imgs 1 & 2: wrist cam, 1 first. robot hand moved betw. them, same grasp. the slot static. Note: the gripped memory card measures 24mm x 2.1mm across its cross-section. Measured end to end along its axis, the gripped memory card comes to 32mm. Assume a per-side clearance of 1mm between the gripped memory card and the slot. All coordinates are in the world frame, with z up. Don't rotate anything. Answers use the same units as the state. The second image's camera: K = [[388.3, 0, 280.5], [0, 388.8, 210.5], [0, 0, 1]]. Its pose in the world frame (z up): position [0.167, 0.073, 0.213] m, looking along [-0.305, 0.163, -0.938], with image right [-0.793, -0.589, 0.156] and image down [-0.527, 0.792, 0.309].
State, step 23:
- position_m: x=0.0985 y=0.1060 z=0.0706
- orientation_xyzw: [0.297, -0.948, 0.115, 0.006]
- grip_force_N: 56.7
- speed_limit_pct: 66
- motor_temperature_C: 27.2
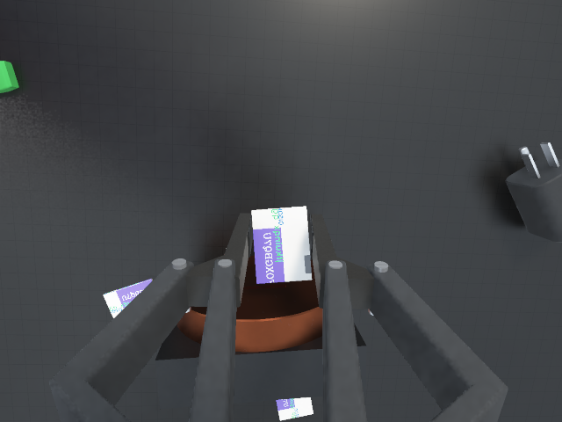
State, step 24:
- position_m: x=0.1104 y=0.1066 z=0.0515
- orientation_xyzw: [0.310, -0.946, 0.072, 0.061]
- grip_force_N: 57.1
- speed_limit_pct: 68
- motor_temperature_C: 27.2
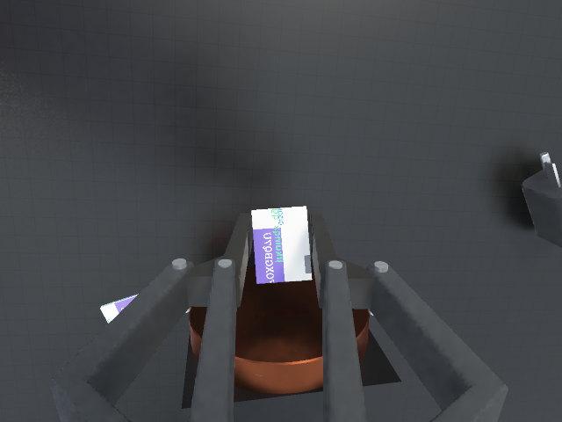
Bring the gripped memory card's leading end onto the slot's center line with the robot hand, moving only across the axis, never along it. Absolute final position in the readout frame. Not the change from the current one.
x=0.1103 y=0.1065 z=0.0460
